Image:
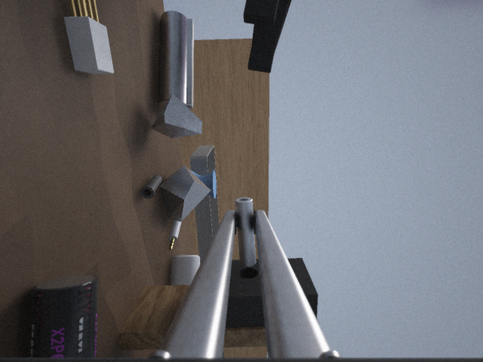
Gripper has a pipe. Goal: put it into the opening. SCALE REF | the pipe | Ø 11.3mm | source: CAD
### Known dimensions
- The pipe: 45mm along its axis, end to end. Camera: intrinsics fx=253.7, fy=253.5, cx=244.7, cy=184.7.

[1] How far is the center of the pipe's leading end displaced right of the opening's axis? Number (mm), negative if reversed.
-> -0.1
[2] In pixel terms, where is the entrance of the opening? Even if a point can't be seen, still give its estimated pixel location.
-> [248, 273]
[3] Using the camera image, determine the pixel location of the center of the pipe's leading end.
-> [247, 262]
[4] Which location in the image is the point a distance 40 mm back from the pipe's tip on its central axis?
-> [244, 207]
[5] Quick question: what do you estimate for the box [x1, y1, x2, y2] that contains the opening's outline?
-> [238, 267, 258, 278]
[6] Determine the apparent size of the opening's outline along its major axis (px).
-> 19 px
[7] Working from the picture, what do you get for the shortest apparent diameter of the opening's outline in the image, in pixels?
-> 11 px
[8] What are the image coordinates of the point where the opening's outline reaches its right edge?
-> [258, 272]
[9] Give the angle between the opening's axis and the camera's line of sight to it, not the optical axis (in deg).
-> 57 deg
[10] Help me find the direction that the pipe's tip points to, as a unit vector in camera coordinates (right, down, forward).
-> [0.06, 0.97, 0.24]
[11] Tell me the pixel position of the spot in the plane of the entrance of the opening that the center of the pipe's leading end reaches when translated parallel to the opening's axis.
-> [248, 272]
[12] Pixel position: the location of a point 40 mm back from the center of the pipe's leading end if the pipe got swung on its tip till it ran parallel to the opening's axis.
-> [246, 207]
